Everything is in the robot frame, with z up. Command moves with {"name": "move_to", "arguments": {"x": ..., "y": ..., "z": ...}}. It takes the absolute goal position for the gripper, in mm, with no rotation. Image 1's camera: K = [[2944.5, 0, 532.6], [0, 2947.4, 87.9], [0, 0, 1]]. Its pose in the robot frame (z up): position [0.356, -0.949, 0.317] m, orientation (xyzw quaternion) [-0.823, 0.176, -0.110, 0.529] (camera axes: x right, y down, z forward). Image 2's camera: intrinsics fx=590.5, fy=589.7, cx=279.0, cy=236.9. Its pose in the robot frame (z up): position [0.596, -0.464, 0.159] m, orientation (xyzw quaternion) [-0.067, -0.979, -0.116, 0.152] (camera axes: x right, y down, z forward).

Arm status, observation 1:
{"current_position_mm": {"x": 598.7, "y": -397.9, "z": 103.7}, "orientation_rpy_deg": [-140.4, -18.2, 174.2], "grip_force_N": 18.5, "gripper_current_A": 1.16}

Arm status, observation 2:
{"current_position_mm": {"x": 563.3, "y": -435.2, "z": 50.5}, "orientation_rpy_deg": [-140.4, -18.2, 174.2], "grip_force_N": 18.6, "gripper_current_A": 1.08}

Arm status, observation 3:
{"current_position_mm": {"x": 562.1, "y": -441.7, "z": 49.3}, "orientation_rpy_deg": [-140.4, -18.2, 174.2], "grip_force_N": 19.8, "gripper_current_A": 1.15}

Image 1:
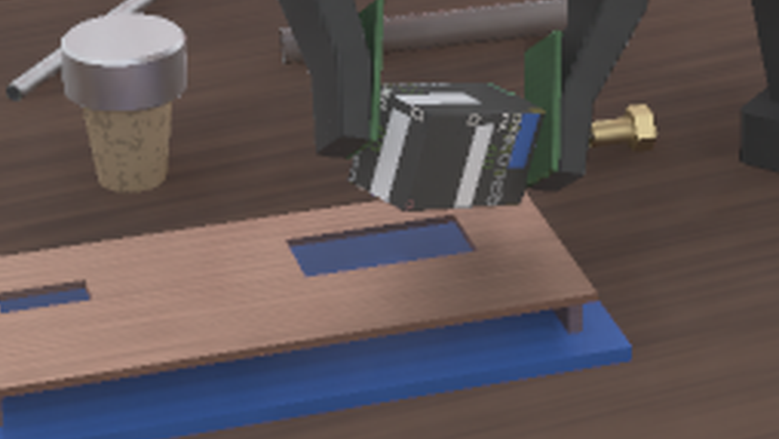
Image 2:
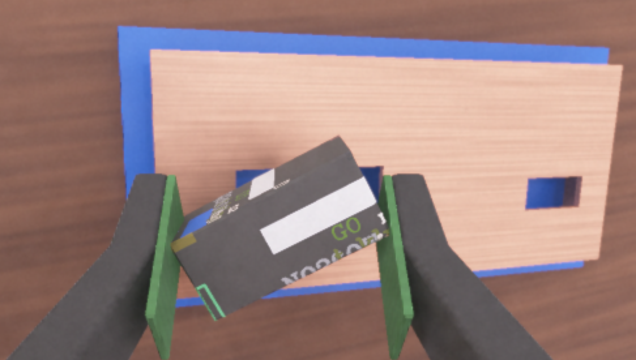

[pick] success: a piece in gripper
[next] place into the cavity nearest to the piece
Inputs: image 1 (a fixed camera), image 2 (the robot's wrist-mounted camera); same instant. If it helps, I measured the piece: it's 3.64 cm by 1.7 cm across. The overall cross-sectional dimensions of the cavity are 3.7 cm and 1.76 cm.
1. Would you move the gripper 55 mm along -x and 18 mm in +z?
{"name": "move_to", "arguments": {"x": 507.1, "y": -441.7, "z": 67.3}}
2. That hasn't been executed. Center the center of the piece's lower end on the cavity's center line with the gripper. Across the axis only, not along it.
{"name": "move_to", "arguments": {"x": 550.7, "y": -439.3, "z": 49.3}}
